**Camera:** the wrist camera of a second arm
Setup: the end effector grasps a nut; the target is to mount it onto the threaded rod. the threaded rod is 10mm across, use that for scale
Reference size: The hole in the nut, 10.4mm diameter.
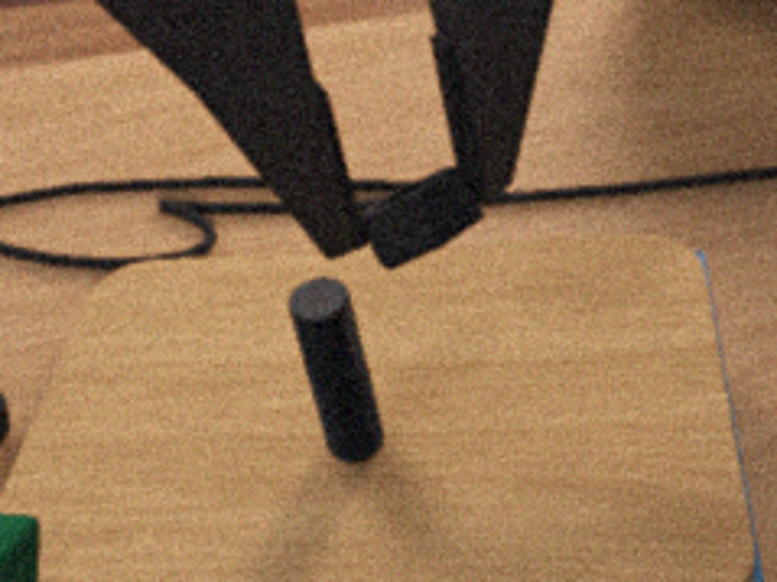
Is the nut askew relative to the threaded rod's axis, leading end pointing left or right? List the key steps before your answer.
Leading end at [431, 242]
10 mm back along its center line: [399, 183]
If it were straight, that would be at [421, 189]
The difference has a component of 19.0 px left
At about 6.9 px/mm, that's 19.0 / 6.9 = 2.8 mm
Its tail end leans asin(2.8 / 10) = 16° that way, so its leading end points right
Final answer: right
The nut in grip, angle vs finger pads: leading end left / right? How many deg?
8 deg right
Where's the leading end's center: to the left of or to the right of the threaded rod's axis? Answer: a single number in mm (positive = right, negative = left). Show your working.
Leading end at [431, 242], threaded rod at [317, 297]
Gap along the axis ≈ 5.7 mm
Pushed straight on, it lands at [437, 271]
Its miss has a component of 122.0 px right
Scale that way ≈ 6.65 px/mm
Offset = 122.0 / 6.65 = 18.3 mm
Final answer: 18.3
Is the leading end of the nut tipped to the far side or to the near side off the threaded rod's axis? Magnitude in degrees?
32 deg to the near side
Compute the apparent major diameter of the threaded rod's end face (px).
63
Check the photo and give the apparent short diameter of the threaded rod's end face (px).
42
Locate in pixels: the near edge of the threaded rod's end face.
[321, 318]
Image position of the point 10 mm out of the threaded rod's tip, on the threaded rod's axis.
[304, 246]
